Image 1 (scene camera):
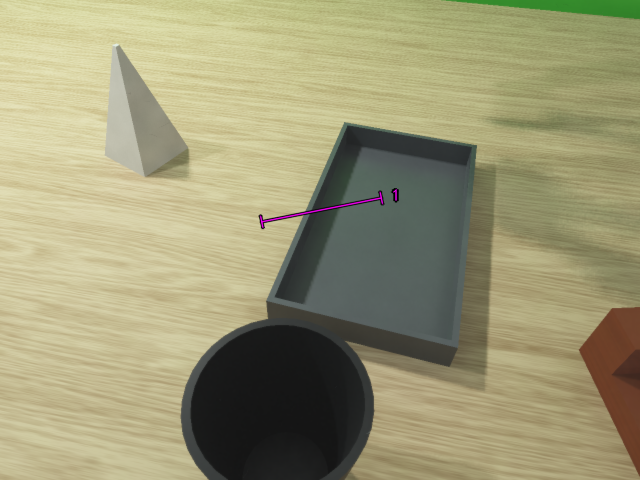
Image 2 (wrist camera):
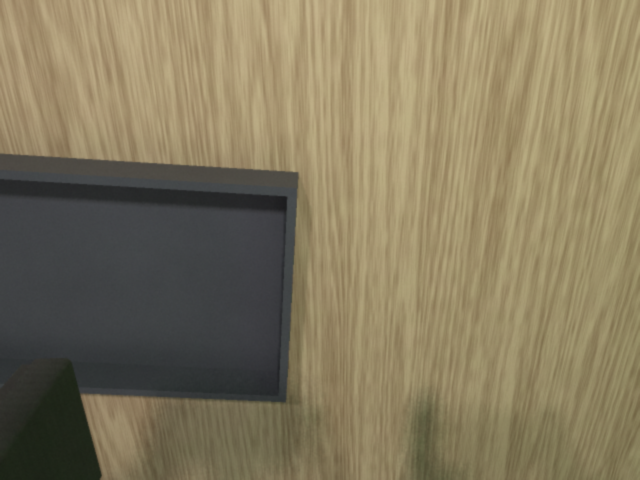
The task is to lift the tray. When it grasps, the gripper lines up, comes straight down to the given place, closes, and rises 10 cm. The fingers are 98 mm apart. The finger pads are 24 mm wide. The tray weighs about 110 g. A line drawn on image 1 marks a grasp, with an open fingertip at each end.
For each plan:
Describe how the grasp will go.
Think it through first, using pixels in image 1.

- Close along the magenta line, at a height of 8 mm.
Open fingertips: (261, 221) and (381, 197)
Way in: clear.
The fingers overlap it by 15 mm from their tips.
Width at the pads: 20 mm
Once gripped, the pads press on it head-on.
Weight: about 110 g
Center of mass: (386, 226), 57 mm horizontally from the middle of where it's gripped
The pads can hold that.
Answer: It's held firmly, and lifts cleanly.
